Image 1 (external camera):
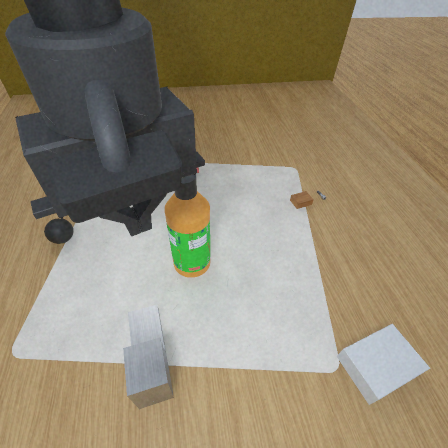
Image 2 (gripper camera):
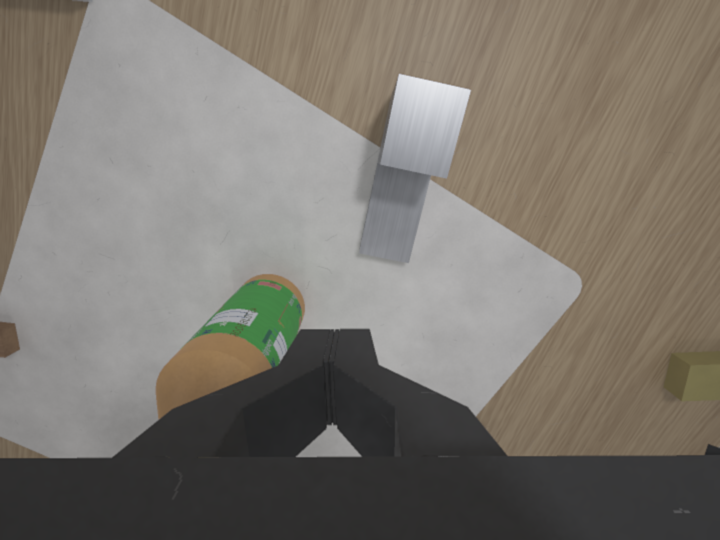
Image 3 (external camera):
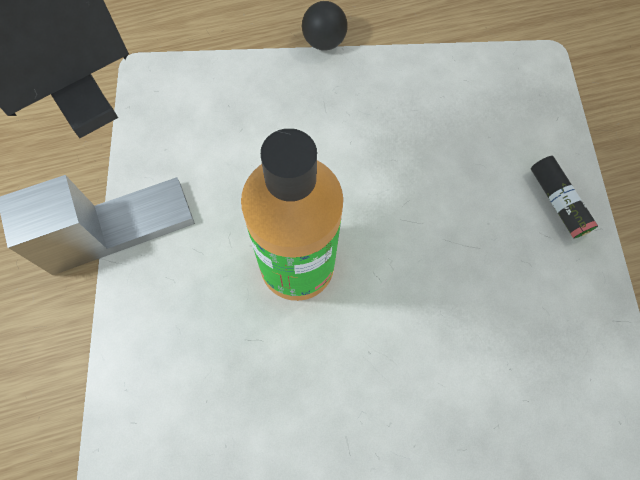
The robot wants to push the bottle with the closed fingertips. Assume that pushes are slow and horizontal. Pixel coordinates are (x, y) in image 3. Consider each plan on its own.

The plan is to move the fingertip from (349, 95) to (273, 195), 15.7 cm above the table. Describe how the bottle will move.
It starts to tip over.

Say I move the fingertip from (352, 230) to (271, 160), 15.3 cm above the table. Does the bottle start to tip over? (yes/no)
yes
